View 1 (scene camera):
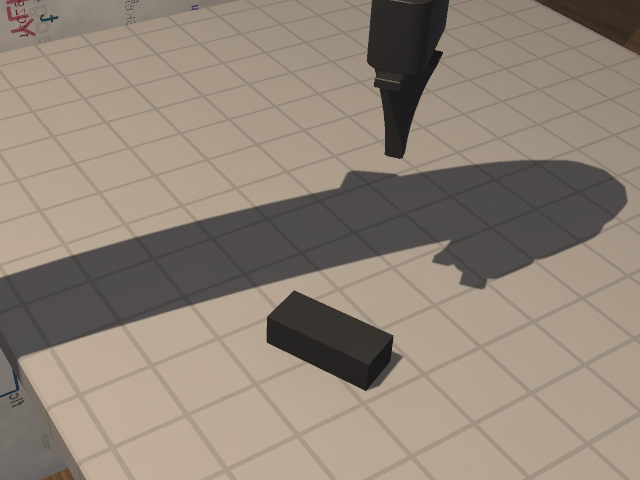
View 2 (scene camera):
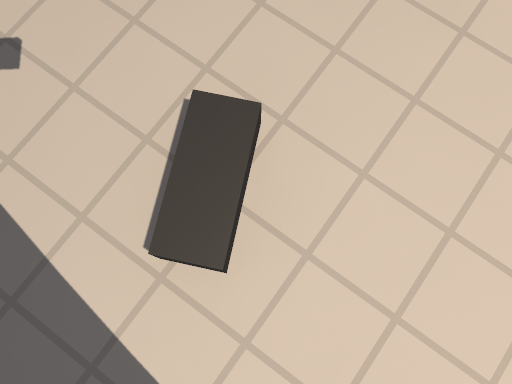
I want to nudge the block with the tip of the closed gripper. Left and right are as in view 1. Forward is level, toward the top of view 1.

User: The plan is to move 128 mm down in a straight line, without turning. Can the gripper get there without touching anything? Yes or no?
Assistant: No
